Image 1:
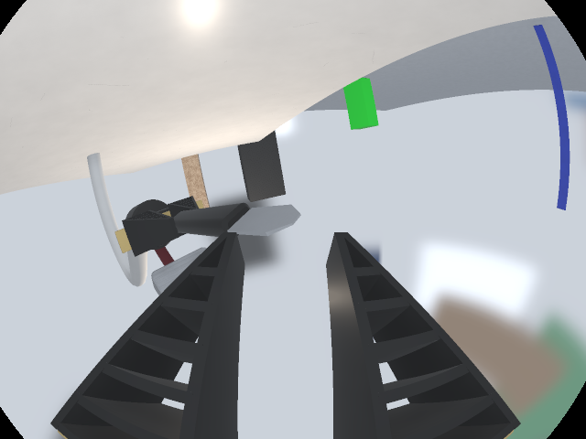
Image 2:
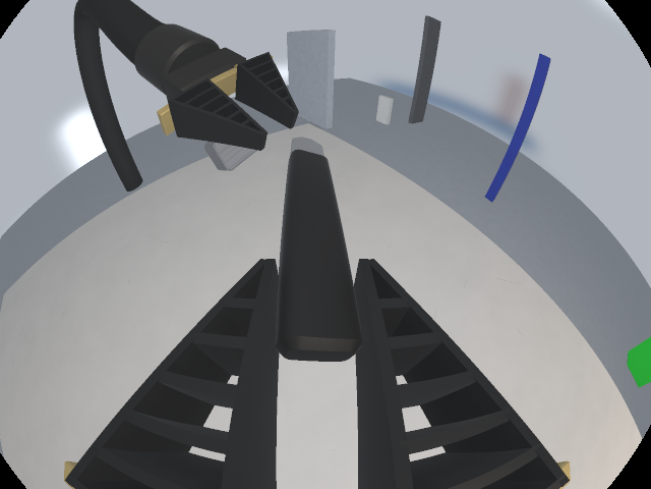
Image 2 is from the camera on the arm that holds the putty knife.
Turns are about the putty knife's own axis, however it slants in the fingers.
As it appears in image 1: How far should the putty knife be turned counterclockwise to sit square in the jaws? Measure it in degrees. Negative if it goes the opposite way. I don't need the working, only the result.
-18
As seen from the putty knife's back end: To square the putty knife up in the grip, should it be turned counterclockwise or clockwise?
Counterclockwise
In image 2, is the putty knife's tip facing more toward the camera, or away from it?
Away
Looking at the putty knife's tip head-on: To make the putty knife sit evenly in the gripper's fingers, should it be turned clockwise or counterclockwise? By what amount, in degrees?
Clockwise, 18 degrees
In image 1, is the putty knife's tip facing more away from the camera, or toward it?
Toward
